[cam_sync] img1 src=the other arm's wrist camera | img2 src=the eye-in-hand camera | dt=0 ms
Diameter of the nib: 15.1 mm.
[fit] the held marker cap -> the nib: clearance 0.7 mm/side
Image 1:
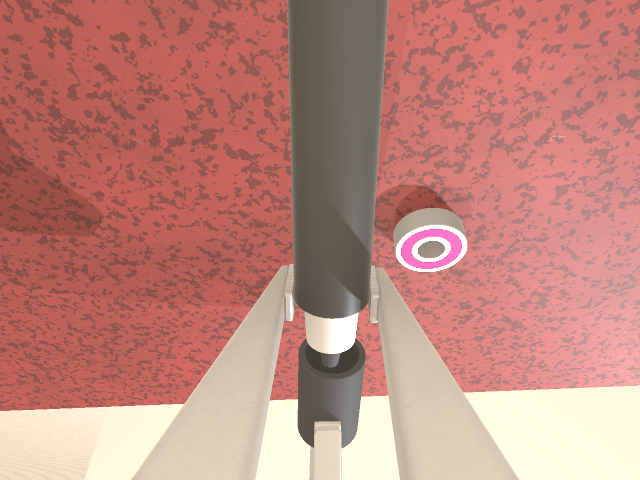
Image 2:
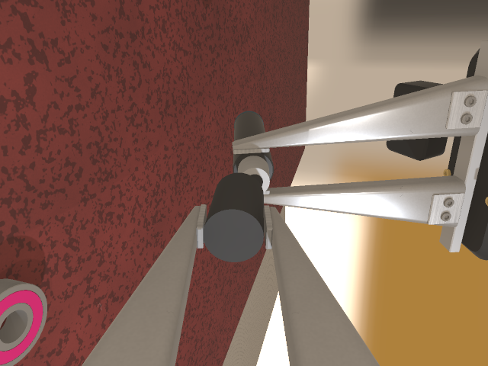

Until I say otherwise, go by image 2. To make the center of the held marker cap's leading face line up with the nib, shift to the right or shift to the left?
right
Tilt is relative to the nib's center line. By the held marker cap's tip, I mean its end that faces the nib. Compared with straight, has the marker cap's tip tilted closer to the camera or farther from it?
Farther from the camera.
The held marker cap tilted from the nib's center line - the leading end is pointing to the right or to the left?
right
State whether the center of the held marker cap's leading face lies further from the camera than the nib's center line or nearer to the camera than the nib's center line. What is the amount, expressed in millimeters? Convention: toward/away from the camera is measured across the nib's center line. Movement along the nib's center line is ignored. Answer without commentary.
further, 0.4 mm
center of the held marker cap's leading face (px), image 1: [332, 352]
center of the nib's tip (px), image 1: [330, 361]
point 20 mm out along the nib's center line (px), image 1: [329, 411]
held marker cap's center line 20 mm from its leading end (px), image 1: [329, 397]
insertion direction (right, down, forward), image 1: [0.01, -0.88, -0.47]
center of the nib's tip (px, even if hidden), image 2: [255, 190]
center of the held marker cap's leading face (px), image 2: [239, 195]
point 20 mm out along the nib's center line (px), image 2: [257, 213]
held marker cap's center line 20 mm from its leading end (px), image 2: [235, 217]
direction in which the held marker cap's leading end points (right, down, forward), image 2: [0.04, -0.38, 0.93]
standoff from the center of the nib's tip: 2.7 mm
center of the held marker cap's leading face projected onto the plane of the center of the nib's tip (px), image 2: [239, 192]
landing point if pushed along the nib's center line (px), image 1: [332, 345]
